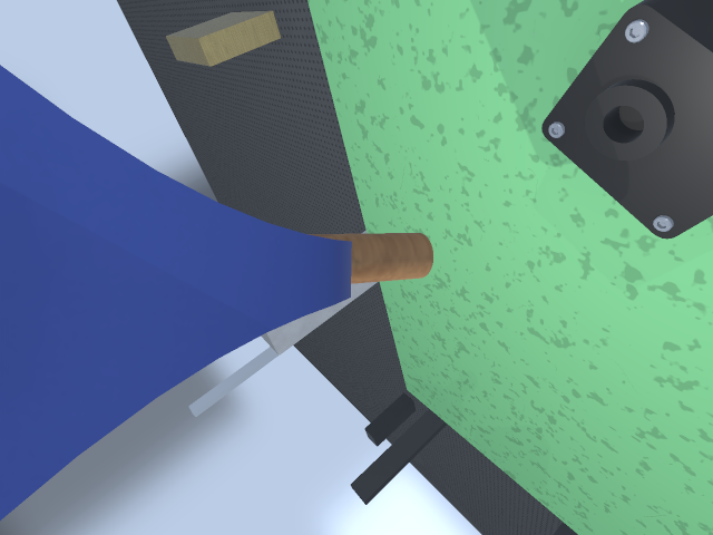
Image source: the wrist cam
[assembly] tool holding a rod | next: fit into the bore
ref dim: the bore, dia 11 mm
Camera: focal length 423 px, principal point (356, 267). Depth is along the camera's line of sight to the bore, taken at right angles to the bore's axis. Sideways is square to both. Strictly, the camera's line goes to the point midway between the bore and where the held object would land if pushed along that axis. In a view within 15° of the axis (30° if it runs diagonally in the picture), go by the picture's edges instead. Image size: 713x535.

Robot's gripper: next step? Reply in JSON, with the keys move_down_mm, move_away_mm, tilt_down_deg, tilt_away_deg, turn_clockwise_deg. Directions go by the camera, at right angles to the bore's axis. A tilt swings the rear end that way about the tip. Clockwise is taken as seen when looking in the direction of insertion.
{"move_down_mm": 5.4, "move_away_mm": -6.6, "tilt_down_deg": 26, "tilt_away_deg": 15, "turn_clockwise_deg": 0}
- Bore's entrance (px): (622, 124)
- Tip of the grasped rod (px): (418, 255)
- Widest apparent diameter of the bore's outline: 41 px
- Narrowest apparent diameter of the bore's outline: 37 px
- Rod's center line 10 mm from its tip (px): (383, 257)
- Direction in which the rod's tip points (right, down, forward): [0.86, -0.05, 0.50]
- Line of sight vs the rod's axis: 51°
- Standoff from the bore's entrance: 0.0746 m
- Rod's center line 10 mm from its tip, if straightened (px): (387, 278)
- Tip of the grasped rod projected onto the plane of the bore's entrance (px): (592, 124)
